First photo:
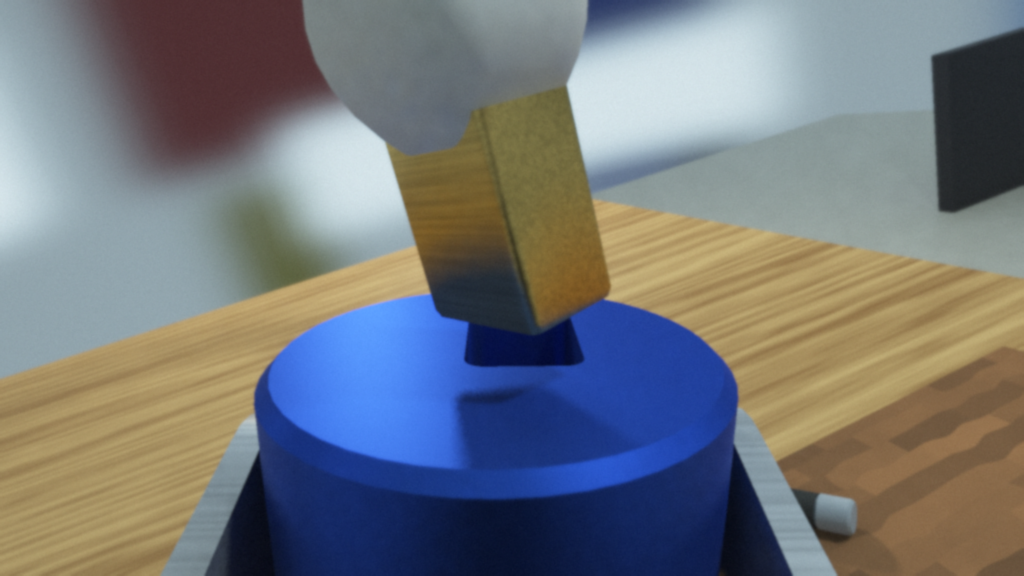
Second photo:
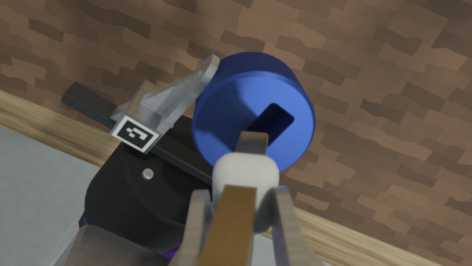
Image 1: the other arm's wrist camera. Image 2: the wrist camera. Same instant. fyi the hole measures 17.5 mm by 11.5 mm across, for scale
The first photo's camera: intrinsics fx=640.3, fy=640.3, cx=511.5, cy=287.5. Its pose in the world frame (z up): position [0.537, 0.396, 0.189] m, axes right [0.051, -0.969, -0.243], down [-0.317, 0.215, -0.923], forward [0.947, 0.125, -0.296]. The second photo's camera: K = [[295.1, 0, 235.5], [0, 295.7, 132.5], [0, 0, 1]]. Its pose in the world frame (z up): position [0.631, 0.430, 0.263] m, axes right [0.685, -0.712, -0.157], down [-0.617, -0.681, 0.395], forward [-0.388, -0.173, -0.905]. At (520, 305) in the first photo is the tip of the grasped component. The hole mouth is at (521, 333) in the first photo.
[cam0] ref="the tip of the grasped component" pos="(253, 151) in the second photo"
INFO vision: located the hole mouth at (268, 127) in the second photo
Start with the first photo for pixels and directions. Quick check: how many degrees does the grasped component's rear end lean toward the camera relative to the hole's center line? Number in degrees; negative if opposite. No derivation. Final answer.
0
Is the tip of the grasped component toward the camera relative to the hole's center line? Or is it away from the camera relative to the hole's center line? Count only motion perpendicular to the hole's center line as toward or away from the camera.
toward
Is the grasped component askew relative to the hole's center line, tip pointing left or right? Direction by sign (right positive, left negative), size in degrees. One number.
14
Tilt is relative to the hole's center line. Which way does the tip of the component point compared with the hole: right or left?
Right
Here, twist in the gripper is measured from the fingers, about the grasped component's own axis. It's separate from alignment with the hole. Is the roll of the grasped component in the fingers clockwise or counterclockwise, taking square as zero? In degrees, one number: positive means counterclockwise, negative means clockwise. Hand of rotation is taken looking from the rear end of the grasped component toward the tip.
-4
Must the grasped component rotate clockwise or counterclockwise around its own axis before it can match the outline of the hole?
clockwise
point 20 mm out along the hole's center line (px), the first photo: (522, 139)
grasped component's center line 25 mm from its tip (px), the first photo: (444, 16)
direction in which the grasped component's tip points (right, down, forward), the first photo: [0.25, 0.93, 0.27]
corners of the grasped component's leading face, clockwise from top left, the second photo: (241, 131), (267, 133), (264, 170), (240, 168)
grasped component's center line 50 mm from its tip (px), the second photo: (230, 262)
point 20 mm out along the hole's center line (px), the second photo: (277, 161)
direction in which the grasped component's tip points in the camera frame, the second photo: [0.14, -0.38, 0.91]
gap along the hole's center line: 6 mm
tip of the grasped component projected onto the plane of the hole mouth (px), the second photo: (252, 142)
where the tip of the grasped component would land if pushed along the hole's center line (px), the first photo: (520, 365)
